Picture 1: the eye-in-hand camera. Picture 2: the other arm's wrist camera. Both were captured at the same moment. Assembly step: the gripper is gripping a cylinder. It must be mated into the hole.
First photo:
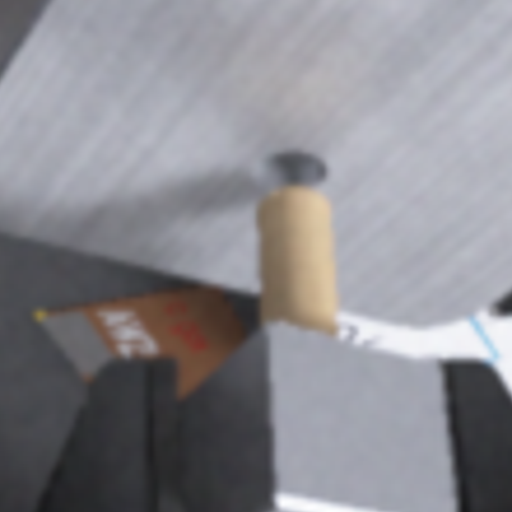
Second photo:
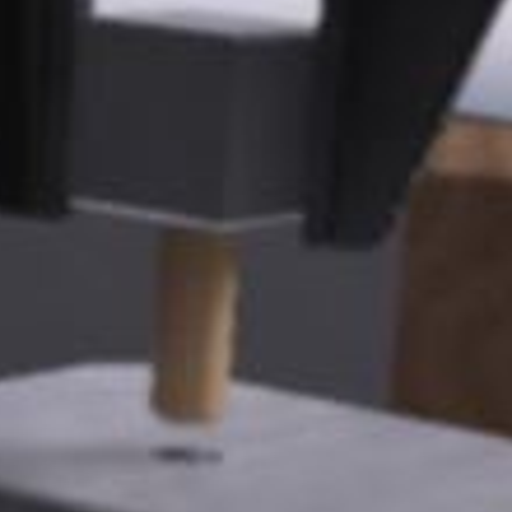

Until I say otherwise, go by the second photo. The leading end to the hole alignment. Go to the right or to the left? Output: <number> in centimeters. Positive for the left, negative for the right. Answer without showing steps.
+0.01
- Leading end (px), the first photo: [292, 200]
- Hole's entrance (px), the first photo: [289, 173]
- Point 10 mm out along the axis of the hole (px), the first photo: [297, 276]
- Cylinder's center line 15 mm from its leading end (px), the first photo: [302, 360]
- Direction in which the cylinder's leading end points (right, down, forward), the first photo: [0.01, -0.87, 0.49]
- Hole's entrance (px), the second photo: [183, 455]
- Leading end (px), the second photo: [186, 420]
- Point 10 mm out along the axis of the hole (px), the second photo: [192, 329]
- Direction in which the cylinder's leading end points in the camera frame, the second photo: [-0.06, 0.98, 0.18]
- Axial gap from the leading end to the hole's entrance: 0.27 cm
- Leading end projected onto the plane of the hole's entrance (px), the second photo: [184, 455]
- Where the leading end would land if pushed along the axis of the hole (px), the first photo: [290, 172]
